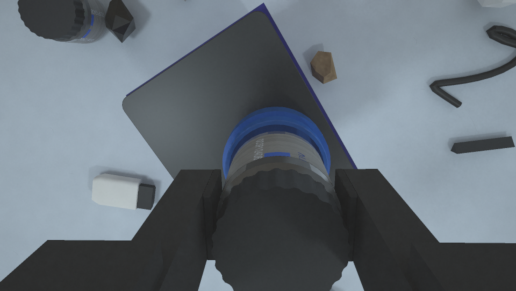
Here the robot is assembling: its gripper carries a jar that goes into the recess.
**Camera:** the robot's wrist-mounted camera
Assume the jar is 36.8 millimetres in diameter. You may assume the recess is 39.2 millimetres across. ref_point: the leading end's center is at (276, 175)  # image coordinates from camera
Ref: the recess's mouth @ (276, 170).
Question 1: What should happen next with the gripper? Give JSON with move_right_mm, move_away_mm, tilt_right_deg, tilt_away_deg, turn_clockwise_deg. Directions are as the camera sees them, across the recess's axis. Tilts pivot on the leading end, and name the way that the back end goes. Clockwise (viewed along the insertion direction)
{"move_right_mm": 0.0, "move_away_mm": 0.5, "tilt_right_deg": 0, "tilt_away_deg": 0, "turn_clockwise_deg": 0}
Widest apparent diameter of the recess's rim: 95 px
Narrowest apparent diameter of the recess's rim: 88 px
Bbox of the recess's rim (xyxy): [229, 124, 324, 213]
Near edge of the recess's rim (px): (274, 124)
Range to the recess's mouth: 13.8 cm
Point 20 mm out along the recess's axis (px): (277, 191)
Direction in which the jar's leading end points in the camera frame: [0.05, -0.29, 0.95]
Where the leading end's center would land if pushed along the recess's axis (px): (276, 169)
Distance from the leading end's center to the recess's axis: 0.0005 m
